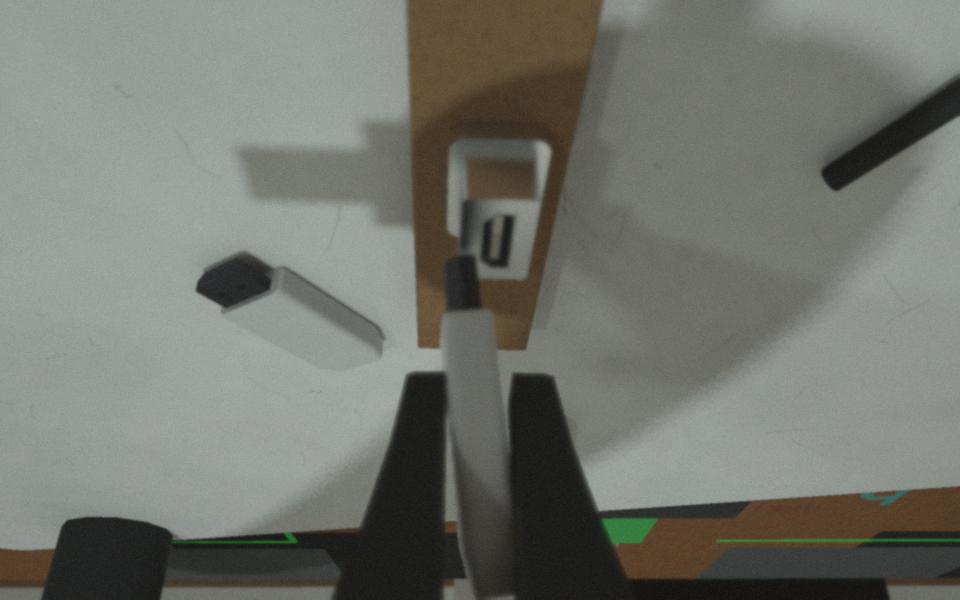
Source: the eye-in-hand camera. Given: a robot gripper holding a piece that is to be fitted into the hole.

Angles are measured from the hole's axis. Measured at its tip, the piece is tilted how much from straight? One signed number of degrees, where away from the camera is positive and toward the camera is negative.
-17°
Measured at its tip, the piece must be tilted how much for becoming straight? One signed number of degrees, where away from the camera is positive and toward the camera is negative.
+17°
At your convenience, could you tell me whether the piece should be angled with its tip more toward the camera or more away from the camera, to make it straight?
Away
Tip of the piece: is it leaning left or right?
Left.
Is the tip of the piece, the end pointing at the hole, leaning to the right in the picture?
No
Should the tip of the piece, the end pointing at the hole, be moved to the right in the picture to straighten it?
Yes
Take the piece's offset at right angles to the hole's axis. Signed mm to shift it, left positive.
-6.0 mm
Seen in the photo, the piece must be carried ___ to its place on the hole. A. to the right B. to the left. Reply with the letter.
A
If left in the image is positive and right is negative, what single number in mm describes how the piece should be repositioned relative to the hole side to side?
-6.0 mm
